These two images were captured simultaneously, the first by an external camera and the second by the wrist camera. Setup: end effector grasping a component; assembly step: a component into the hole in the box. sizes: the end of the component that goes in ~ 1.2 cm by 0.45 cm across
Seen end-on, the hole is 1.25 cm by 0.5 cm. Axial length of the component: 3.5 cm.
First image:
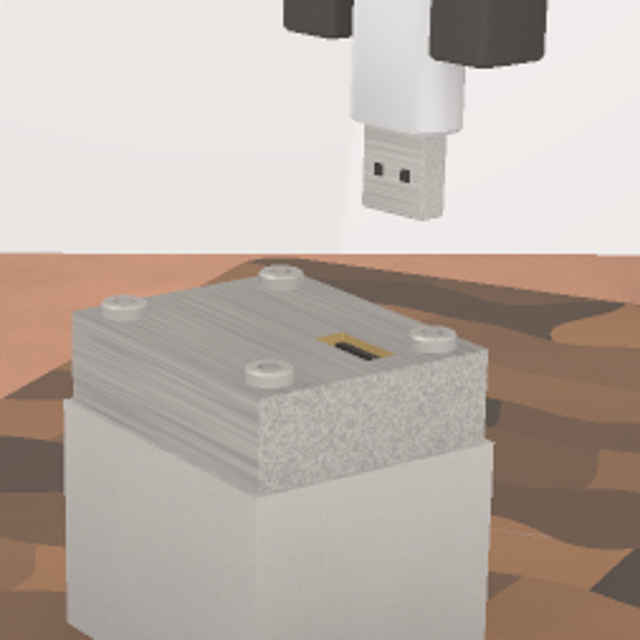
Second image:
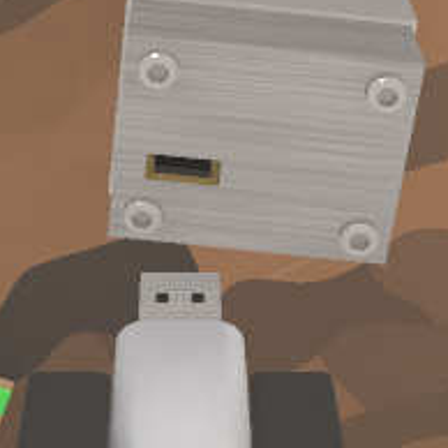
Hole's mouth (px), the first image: (354, 346)
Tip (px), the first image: (402, 211)
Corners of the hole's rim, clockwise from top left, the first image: (314, 338), (342, 332), (396, 354), (367, 360)
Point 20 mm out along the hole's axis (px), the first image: (358, 205)
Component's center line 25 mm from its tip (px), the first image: (409, 28)
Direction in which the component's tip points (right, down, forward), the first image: [0.00, 0.93, 0.37]
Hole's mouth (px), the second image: (183, 170)
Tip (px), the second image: (180, 282)
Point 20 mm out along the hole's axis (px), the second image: (179, 247)
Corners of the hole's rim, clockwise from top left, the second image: (147, 153), (222, 161), (218, 186), (144, 179)
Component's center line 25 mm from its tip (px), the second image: (180, 416)
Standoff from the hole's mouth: 17.8 mm
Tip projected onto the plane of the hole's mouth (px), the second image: (182, 211)
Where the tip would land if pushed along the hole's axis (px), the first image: (398, 335)

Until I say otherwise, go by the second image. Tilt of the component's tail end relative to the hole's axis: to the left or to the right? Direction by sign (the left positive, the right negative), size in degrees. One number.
-1.5

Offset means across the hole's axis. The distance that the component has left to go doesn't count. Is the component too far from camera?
Yes

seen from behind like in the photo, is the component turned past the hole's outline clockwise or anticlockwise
anticlockwise

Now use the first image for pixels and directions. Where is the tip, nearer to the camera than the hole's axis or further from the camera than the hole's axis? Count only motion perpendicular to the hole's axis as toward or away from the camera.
Further
